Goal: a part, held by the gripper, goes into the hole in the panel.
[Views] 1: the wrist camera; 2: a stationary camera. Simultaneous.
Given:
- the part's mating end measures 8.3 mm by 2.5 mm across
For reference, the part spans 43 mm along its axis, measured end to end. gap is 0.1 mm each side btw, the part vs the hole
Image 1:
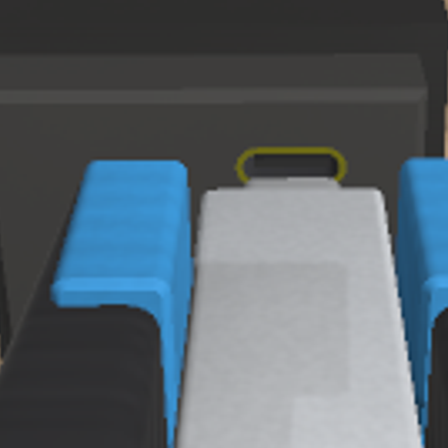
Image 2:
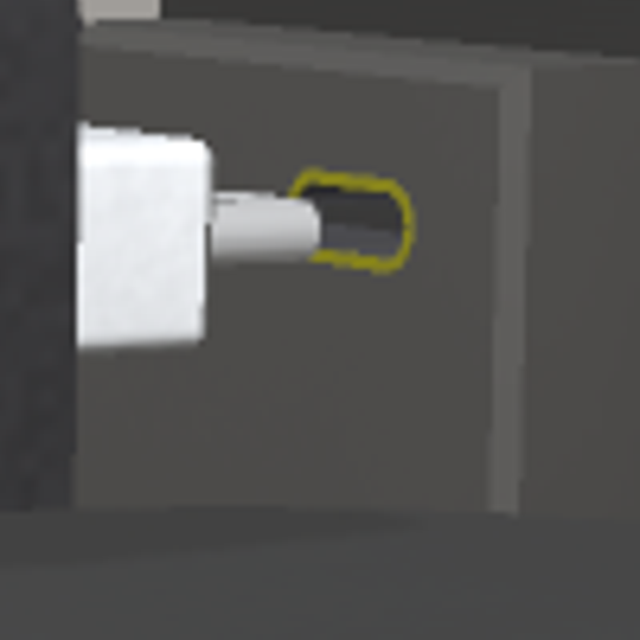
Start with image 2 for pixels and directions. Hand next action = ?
It's lined up and straight, so push it straight in.
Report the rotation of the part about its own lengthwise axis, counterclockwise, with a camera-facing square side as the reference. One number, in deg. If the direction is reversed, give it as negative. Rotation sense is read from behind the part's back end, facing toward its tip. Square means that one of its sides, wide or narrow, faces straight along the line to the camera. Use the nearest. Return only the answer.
-6
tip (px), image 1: x=291, y=189
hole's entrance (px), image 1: x=291, y=167
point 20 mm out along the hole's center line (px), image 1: x=293, y=297
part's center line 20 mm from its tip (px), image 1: x=294, y=327
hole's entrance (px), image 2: x=349, y=220
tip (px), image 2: x=271, y=224
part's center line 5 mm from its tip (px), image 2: x=168, y=229
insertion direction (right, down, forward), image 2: [0.73, 0.05, 0.68]
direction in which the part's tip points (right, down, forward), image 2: [0.73, 0.06, 0.68]
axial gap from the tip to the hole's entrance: 3.9 mm
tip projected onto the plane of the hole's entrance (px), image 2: x=349, y=220
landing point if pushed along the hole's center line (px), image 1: x=291, y=167
